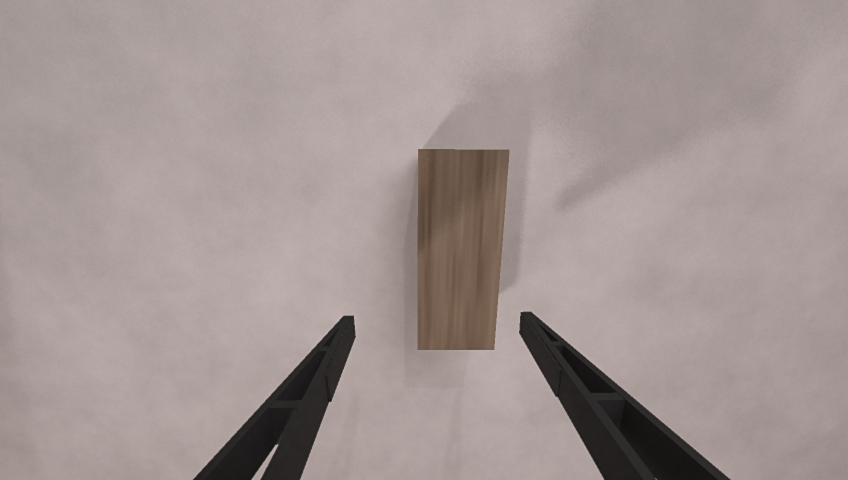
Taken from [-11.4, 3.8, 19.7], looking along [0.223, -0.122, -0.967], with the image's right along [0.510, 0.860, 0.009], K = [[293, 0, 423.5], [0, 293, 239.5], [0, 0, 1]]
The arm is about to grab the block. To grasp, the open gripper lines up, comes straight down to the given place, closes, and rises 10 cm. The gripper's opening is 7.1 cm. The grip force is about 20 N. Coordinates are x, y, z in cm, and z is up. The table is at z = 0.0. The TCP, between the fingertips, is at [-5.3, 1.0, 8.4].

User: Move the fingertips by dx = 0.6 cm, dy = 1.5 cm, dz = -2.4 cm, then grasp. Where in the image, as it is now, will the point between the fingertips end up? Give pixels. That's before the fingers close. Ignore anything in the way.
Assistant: [465, 294]

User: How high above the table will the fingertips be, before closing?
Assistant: 6.0 cm

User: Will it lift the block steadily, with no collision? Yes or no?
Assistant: No

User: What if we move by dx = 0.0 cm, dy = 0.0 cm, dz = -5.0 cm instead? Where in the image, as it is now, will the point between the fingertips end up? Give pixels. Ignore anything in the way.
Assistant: [432, 279]

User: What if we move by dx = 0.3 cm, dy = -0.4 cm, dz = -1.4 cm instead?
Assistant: [431, 316]

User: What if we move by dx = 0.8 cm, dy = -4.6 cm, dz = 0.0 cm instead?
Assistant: [359, 384]

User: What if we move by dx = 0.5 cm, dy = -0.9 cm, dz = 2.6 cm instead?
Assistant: [425, 386]

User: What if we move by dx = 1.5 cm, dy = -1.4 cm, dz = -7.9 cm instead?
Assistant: [424, 289]

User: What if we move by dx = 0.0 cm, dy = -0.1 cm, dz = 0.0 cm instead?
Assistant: [436, 324]

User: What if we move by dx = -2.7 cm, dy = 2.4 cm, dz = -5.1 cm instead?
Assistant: [445, 221]

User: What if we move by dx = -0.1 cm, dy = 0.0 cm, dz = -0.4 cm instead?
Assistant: [435, 317]
